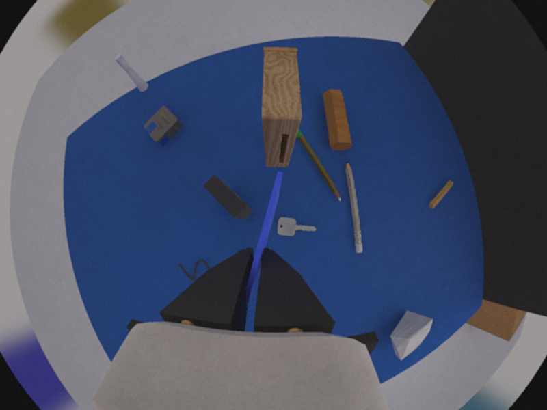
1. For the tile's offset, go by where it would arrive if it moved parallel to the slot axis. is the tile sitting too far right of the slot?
no
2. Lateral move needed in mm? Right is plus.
3.6 mm
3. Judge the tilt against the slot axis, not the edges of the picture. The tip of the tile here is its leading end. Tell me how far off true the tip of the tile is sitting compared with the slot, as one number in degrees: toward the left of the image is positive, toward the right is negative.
-14°
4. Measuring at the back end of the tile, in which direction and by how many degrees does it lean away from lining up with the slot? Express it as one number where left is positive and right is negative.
+14°
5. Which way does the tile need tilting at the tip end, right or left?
Left
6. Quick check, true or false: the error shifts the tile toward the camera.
True
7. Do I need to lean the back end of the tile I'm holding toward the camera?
No.
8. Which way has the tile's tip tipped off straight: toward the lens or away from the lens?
Away from the lens, by 8°.
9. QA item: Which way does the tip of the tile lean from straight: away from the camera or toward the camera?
The tip leans 8° away from the camera.
